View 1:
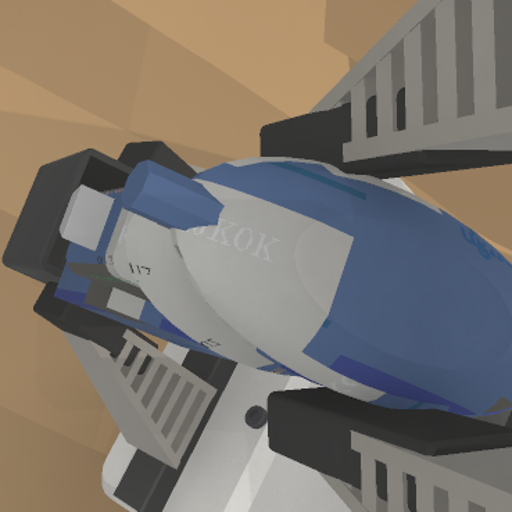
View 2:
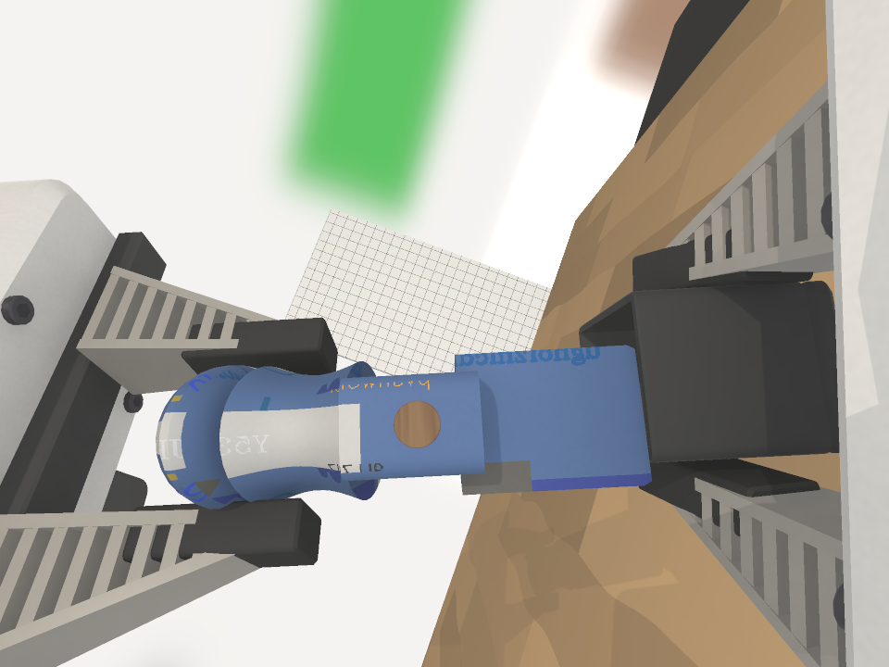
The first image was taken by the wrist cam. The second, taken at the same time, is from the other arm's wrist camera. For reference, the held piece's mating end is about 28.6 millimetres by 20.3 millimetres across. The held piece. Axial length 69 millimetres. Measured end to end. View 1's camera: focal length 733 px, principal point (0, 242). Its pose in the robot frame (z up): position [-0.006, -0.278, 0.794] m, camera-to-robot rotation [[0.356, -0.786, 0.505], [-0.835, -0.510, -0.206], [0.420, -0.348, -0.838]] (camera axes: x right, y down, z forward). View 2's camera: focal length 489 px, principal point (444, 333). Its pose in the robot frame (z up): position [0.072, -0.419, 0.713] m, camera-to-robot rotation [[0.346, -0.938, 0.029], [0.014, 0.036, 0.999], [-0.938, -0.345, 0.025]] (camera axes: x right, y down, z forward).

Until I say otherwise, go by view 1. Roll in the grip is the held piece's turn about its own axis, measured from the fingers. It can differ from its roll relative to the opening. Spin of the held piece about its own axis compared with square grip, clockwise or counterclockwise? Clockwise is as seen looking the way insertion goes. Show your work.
Across its leading end, its midline runs from (117, 319) to (150, 227)
Square in the fingers, that would run from (135, 321) to (132, 223)
So it's rolled about 23° clockwise
So: clockwise
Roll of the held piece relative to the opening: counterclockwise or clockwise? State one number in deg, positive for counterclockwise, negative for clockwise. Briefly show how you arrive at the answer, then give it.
Across its leading end, its midline runs from (117, 319) to (150, 227)
Matched to the opening, that would run from (115, 318) to (151, 227)
So it's rolled about 2° counterclockwise
So: 2
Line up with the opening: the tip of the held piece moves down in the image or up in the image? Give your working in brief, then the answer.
Leading end at (133, 272), opening at (136, 240)
Gap along the axis ≈ 0.2 mm
Pushed straight in, it lands at (133, 272)
Its miss has a component of 32.4 px down in the image
Scale that way ≈ 5.08 px/mm
Offset = 32.4 / 5.08 = 6.4 mm
So: up
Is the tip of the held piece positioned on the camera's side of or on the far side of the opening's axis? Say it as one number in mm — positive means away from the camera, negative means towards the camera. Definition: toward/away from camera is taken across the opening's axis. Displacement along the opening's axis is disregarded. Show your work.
View 1: leading end at (133, 272), opening at (136, 240)
View 2: leading end at (614, 415), opening at (607, 381)
Let g be the gap along the axis, d the offset away from view 1's camera, and s the offset downward in view 1
s ≈ 6.4 mm
In view 1 it looks -0.8 mm out along the axis: 0.42 g + 0.91 d - 0.05 s = -0.8
In view 2 it looks -0.5 mm out along the axis: 0.95 g - 0.27 d - 0.12 s = -0.5
Solving: g = 0.1 mm, d = -0.6 mm
So: -0.6
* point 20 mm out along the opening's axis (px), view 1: (186, 239)
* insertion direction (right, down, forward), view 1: [-0.24, 0.01, 0.97]
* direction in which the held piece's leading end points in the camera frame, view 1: [-0.24, 0.01, 0.97]
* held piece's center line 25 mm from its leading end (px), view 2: (471, 423)
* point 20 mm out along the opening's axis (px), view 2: (497, 387)
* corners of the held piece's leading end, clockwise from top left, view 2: (587, 370), (634, 348), (652, 480), (598, 467)
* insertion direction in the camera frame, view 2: [1.00, -0.06, -0.01]
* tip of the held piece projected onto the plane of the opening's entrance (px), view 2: (614, 415)
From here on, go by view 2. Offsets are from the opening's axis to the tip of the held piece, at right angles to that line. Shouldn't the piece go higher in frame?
Yes
